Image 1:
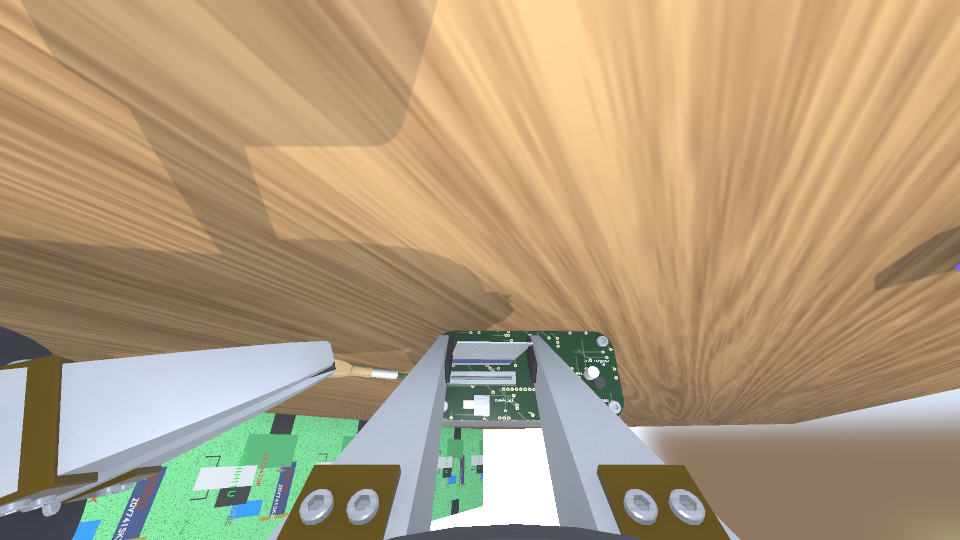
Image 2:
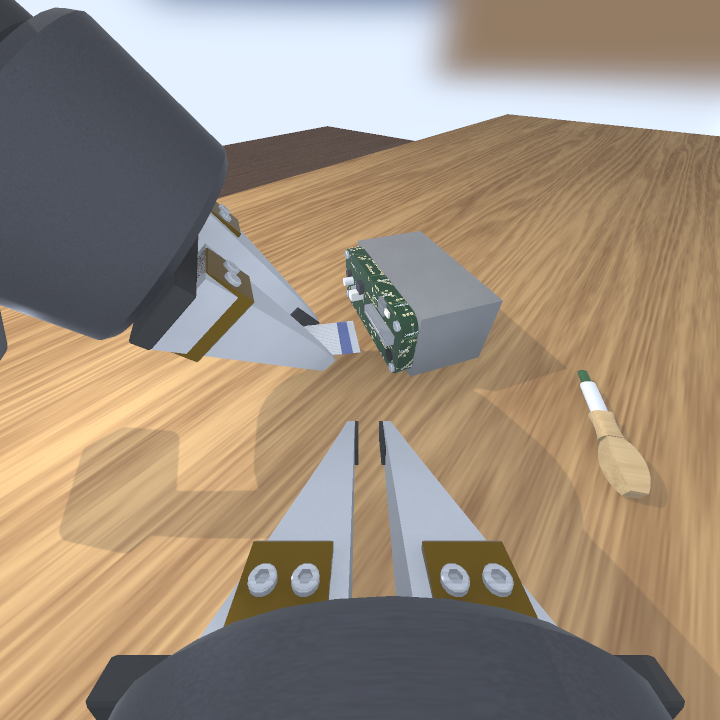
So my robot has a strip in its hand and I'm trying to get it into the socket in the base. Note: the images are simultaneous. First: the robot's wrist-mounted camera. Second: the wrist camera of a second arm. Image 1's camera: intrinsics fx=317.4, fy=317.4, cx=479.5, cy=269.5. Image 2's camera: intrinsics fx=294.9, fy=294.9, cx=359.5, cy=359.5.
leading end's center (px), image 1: [478, 363]
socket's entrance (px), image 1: [481, 377]
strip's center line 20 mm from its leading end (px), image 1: [488, 352]
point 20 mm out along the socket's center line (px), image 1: [481, 368]
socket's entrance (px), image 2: [374, 324]
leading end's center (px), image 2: [356, 335]
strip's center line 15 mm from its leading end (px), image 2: [330, 338]
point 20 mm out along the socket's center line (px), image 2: [341, 332]
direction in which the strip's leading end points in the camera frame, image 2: [0.99, -0.12, 0.11]
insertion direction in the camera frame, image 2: [0.94, -0.24, 0.24]
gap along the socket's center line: 12 mm
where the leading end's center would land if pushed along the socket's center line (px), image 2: [375, 331]
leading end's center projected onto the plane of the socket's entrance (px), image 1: [478, 369]
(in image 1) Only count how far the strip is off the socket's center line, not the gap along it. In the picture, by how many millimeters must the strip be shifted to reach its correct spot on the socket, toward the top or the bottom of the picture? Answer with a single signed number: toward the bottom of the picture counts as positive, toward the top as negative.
+4 mm
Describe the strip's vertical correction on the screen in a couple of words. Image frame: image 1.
Move it down
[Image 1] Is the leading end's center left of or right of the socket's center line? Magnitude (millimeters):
1 mm left
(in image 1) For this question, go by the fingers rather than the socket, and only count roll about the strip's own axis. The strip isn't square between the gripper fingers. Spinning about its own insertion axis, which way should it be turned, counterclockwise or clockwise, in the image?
clockwise
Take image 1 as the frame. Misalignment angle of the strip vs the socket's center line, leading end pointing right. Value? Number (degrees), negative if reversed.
-11
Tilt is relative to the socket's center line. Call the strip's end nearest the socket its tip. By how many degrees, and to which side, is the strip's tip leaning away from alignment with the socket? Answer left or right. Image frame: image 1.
11 degrees, left
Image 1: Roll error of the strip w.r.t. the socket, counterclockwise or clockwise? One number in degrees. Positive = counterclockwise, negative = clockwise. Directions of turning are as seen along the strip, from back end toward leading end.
+3
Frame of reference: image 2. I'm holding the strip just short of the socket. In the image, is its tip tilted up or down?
Down
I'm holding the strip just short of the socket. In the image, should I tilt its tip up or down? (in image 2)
Up
